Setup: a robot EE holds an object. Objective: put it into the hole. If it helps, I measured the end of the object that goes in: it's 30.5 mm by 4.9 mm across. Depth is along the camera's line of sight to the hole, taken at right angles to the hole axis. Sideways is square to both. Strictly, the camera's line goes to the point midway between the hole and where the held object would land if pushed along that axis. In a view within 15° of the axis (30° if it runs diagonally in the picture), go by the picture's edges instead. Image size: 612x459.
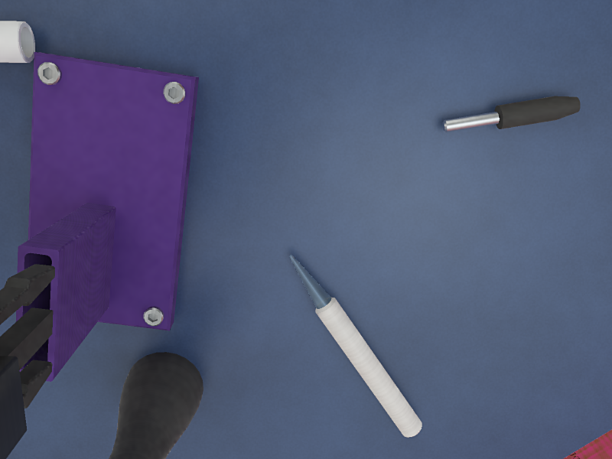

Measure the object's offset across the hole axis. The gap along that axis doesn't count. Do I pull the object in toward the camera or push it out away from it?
Push it out away from the camera, 3.9 mm.

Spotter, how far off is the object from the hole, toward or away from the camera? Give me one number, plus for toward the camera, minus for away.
+3.9 mm

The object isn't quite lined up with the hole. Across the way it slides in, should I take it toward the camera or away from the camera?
away
